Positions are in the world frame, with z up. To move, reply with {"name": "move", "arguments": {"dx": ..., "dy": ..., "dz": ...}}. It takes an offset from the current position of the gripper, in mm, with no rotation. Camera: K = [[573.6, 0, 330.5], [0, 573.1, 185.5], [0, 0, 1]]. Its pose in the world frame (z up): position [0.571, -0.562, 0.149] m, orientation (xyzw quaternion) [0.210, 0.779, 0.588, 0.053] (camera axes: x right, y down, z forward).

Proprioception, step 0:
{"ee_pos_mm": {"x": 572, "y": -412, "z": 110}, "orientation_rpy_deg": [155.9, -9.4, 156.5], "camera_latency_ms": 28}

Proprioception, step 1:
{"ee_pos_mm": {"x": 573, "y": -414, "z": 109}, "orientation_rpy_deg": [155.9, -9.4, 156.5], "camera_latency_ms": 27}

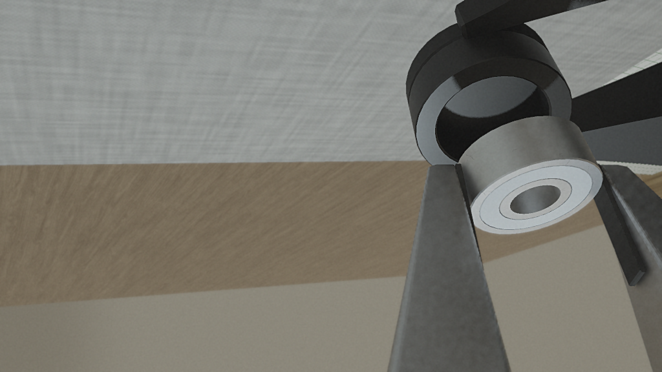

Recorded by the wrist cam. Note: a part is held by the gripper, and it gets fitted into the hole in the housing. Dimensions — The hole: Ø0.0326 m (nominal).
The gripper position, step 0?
{"x": 572, "y": -412, "z": 110}

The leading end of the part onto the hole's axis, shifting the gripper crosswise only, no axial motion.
{"name": "move", "arguments": {"dx": 3, "dy": 5, "dz": 3}}
